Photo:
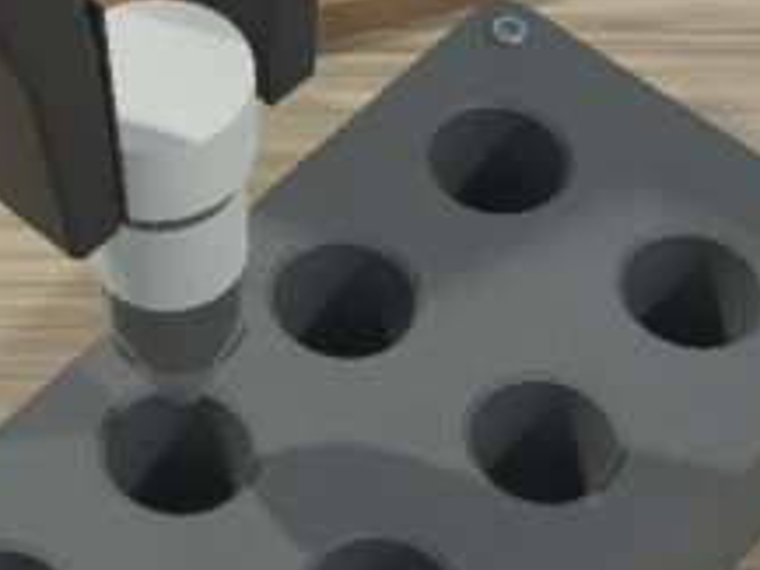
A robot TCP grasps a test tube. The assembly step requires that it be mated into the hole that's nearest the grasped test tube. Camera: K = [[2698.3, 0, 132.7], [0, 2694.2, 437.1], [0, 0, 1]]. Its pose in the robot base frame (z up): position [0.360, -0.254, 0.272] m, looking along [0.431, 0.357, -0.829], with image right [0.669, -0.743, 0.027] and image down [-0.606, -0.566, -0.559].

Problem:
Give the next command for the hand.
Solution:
Tilt the test tube's tail end 6 deg right, pivoting on its tip. Then slide it straight in.
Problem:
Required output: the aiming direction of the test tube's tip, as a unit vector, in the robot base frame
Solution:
[0.07, -0.07, -1.00]
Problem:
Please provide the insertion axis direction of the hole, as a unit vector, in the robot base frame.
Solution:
[0.00, 0.00, -1.00]
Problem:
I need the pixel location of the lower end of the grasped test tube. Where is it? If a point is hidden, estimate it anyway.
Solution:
(184, 389)
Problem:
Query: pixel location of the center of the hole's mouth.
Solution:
(179, 447)
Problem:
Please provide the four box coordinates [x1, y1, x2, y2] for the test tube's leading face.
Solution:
[166, 375, 202, 404]
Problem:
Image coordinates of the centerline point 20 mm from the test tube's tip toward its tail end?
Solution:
(172, 274)
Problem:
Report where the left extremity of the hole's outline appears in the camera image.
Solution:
(104, 441)
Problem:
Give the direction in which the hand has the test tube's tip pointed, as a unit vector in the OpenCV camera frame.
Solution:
[0.07, 0.55, 0.83]
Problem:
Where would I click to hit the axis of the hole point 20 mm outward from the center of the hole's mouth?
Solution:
(187, 337)
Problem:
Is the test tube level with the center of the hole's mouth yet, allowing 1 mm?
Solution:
No
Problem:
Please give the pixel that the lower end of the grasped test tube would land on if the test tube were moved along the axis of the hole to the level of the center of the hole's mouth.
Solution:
(179, 446)
